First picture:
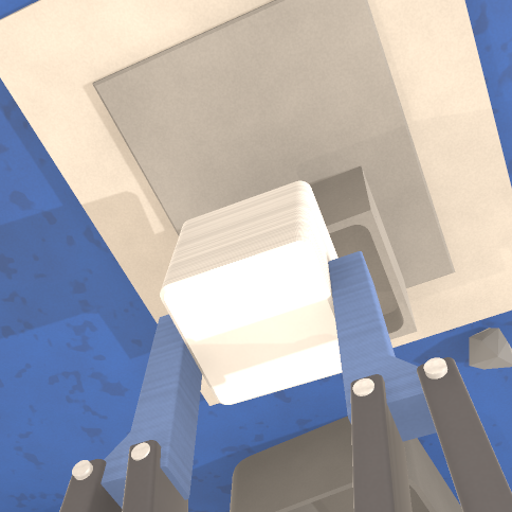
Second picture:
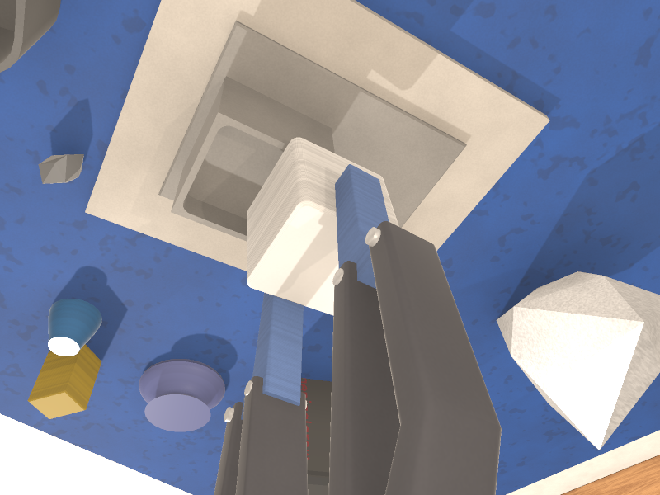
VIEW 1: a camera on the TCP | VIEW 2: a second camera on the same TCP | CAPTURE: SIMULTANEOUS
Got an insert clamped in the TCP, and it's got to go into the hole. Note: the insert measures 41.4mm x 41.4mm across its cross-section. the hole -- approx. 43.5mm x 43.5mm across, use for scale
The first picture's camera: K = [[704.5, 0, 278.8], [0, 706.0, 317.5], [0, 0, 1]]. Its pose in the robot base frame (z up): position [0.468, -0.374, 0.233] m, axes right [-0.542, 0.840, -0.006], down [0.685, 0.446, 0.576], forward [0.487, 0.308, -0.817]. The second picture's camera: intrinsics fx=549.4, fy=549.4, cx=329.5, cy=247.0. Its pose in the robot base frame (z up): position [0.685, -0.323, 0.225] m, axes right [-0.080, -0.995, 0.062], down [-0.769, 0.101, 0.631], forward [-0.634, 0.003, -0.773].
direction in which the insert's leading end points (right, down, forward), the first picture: [0.03, -0.54, 0.84]
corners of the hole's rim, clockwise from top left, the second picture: [222, 121], [327, 170], [277, 247], [179, 209]
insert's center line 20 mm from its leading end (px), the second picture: [319, 227]
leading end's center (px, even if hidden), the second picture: [314, 195]
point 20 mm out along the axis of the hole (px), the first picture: [326, 335]
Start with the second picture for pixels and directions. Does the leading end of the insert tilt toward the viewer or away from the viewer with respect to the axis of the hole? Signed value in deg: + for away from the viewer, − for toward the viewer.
-1
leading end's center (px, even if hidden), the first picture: [267, 257]
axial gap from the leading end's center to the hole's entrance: 0.0022 m
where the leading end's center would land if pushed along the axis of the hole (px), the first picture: [267, 254]
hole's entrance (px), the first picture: [323, 298]
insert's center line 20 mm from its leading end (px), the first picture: [264, 290]
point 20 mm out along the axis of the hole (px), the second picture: [249, 220]
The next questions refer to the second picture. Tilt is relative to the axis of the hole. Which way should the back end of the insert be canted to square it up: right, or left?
It should be canted left.
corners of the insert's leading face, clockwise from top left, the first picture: [184, 224], [304, 180], [347, 289], [234, 325]
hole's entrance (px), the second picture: [252, 190]
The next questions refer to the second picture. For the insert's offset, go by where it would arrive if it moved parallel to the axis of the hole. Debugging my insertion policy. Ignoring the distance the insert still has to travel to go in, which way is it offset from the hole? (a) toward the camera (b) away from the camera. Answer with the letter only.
b
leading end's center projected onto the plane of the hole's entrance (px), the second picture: [314, 192]
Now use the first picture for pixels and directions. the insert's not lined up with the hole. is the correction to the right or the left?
to the right
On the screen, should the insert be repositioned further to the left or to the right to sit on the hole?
It should be repositioned further to the right.
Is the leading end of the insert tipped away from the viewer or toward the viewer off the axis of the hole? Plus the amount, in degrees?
3° away
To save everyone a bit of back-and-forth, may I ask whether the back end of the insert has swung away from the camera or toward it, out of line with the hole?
Toward
